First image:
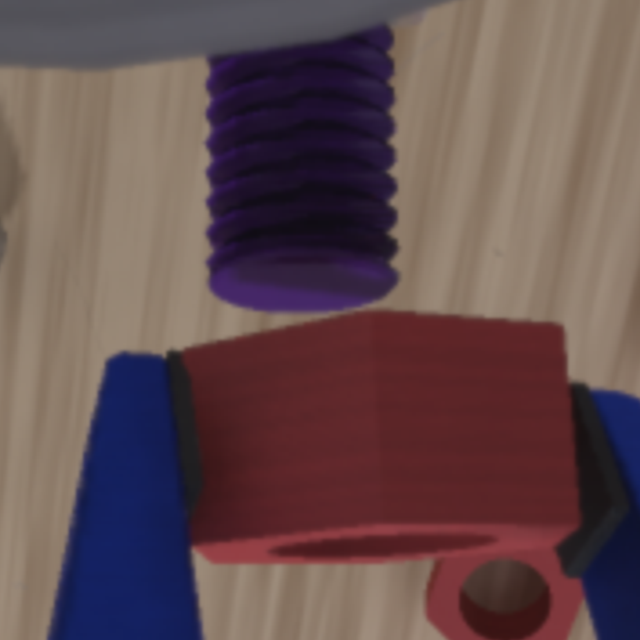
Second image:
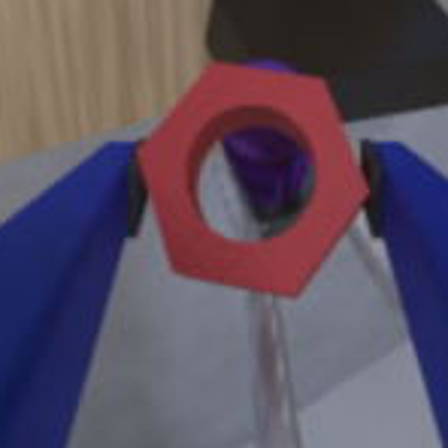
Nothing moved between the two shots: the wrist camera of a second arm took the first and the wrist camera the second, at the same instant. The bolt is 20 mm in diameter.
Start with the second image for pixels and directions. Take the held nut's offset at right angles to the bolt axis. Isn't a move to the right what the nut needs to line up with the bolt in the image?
Yes

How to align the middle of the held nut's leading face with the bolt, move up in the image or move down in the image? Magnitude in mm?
Up, 15.6 mm

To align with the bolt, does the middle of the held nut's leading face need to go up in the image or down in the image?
Up
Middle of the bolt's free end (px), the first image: [303, 289]
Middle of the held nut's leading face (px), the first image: [370, 358]
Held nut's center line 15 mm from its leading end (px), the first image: [380, 524]
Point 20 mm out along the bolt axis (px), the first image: [305, 485]
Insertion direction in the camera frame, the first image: [0.00, -0.99, 0.17]
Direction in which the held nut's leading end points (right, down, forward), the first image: [-0.04, -0.99, 0.15]
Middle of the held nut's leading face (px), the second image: [257, 187]
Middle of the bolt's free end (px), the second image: [265, 108]
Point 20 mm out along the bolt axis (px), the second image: [263, 83]
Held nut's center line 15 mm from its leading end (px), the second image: [251, 173]
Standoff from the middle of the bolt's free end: 10.8 mm
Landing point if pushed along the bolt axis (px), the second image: [258, 195]
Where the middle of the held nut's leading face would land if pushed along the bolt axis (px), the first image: [368, 244]

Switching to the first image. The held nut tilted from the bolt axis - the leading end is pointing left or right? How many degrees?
Left, 2.2°

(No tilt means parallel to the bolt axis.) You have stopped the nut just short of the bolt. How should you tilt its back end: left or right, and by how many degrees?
Left, 2.2°
